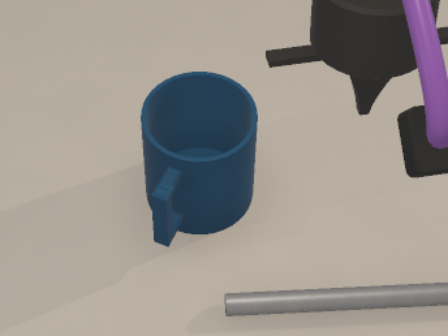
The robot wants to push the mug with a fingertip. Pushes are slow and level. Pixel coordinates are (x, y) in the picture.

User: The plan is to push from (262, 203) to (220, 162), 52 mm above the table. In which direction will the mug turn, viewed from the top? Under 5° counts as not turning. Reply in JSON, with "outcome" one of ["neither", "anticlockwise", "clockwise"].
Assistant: {"outcome": "anticlockwise"}
